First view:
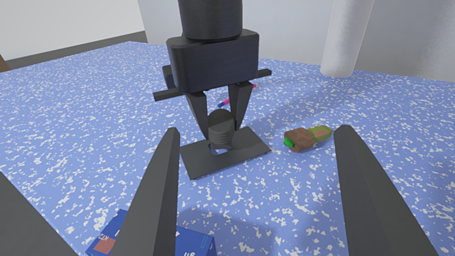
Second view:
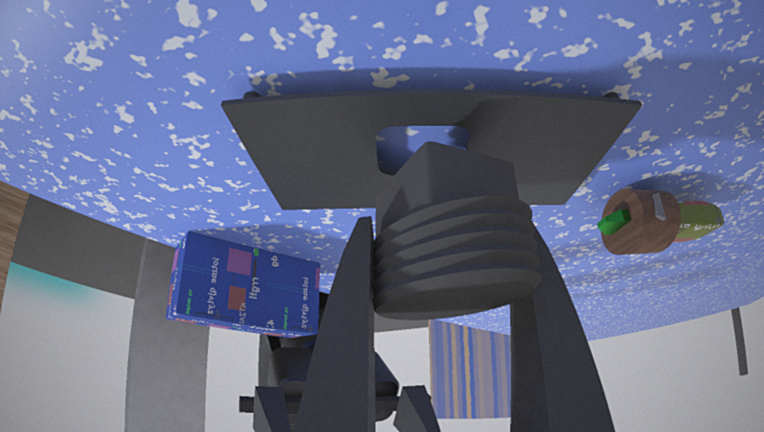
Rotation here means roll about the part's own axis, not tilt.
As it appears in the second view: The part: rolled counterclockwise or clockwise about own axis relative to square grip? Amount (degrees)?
Clockwise, 24°
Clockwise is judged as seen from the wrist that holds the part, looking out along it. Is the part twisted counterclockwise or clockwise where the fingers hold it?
Clockwise
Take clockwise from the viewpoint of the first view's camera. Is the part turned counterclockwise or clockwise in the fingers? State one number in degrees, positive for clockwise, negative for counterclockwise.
24
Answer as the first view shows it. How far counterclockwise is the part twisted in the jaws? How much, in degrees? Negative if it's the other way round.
-24
